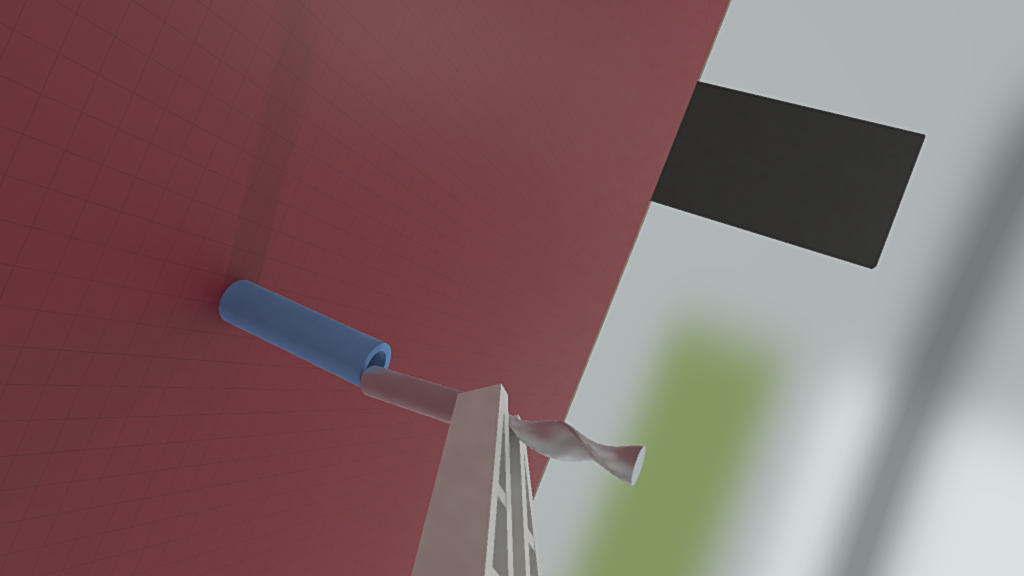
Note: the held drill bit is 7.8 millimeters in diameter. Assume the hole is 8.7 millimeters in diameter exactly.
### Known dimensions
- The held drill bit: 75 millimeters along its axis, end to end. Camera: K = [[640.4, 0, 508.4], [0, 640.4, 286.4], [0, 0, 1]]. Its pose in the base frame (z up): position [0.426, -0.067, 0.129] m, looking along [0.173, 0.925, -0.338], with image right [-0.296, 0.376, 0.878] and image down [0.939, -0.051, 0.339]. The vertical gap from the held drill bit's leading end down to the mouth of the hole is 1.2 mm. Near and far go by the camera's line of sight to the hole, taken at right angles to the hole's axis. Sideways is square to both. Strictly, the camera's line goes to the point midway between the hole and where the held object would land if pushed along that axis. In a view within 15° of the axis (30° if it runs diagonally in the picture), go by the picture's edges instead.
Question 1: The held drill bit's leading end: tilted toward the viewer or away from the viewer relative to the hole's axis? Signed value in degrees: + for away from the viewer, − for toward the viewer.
+18.4
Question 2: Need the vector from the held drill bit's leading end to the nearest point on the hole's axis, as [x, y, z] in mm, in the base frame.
[-2.7, 3.0, 0.0]
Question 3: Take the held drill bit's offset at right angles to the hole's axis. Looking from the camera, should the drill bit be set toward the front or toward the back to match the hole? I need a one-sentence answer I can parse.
It should be set toward the back.
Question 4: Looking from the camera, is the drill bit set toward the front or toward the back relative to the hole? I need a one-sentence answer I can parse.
It is set toward the front.
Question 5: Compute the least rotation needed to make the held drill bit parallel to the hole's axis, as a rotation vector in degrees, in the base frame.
[-14, 13, 0]
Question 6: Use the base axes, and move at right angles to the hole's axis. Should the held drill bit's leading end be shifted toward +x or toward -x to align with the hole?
-x
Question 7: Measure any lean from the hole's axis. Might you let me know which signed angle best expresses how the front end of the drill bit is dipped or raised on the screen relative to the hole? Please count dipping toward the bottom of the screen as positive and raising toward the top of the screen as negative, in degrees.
+5.8°
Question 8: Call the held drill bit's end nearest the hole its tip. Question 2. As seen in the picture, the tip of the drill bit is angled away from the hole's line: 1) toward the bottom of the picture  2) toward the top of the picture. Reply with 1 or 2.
1
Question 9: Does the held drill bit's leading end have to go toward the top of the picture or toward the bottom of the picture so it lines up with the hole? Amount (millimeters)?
3.7 mm up
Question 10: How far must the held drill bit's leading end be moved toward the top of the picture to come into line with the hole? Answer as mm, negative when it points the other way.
+3.7
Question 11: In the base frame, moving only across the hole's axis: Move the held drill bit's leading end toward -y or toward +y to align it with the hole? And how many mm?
3.0 mm +y
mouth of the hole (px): [375, 366]
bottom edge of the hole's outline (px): [368, 381]
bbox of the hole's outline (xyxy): [365, 350, 386, 381]
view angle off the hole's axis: 62.3°
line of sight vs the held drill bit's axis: 44.2°
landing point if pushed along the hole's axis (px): [366, 378]
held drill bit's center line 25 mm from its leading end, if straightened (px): [453, 420]
